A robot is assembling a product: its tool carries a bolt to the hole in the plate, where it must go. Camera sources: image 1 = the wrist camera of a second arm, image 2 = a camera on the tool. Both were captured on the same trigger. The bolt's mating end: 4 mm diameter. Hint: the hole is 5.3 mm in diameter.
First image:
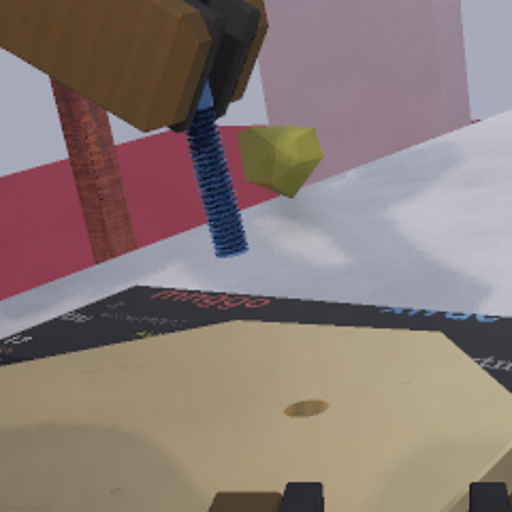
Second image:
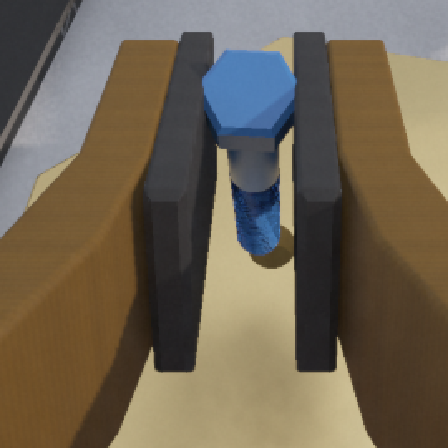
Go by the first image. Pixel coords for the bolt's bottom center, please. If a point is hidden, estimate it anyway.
(232, 253)
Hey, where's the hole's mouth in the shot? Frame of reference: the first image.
(306, 408)
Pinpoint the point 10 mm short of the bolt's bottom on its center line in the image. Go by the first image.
(209, 162)
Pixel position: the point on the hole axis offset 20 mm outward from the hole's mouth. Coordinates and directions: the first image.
(277, 238)
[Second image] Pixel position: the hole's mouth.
(271, 245)
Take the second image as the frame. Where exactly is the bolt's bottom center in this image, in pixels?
(258, 234)
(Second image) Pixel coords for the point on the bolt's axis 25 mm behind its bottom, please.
(251, 116)
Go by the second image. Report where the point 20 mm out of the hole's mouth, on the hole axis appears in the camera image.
(269, 164)
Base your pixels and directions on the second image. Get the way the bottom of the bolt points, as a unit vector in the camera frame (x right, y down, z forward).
[0.00, 0.49, 0.87]
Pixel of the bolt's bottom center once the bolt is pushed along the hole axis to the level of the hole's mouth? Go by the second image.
(262, 301)
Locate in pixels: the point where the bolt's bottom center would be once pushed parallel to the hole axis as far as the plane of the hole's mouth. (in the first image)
(261, 404)
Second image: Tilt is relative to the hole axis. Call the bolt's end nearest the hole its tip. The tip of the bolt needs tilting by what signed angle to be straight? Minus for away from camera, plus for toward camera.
+4°
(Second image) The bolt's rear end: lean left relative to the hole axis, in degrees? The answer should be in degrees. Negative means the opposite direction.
0
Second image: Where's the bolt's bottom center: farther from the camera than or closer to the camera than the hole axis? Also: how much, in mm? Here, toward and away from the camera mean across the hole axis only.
Closer, 6 mm
